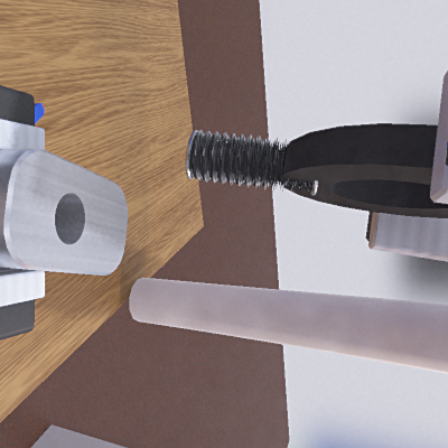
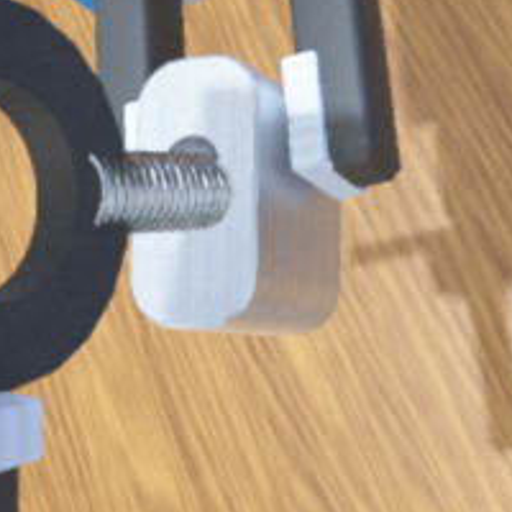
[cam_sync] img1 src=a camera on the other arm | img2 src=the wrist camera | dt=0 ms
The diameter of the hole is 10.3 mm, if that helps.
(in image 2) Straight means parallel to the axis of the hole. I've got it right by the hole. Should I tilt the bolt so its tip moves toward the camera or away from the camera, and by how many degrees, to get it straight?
Tip away from the camera, 3°

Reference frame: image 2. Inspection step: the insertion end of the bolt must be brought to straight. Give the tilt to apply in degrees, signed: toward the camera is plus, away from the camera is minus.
-3°

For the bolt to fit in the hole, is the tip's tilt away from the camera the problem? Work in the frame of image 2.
No

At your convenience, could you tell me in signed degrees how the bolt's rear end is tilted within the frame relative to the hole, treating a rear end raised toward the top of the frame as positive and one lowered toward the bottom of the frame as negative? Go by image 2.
-10°

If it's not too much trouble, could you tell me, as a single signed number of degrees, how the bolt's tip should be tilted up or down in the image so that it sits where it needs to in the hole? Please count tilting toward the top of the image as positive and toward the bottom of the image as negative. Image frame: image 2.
-10°

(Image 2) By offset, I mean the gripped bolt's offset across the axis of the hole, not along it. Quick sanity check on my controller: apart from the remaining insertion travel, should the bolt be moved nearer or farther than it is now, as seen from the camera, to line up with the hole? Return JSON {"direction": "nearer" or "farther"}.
{"direction": "farther"}

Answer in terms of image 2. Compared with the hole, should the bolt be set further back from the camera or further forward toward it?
Further back

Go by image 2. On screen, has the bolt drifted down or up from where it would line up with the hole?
Down

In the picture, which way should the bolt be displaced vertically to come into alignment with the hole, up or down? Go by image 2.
Up

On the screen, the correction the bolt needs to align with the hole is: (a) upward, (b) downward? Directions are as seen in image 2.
(a) upward
